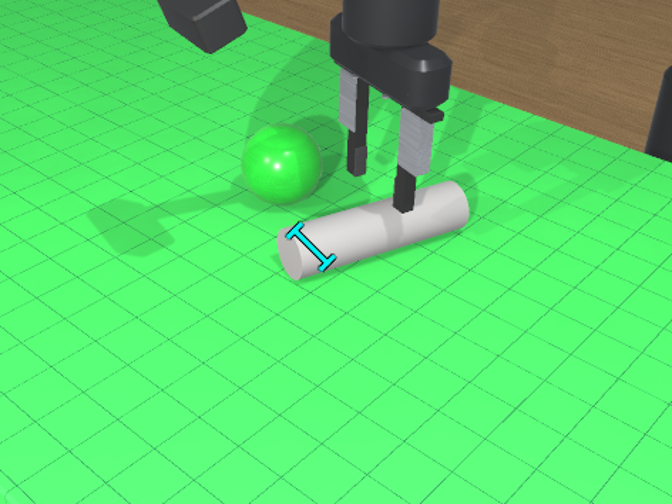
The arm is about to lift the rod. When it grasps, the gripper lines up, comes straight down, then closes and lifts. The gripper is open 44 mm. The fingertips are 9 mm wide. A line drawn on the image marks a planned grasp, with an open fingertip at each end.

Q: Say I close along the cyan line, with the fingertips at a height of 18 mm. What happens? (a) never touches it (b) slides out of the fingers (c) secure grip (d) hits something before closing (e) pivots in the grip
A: c
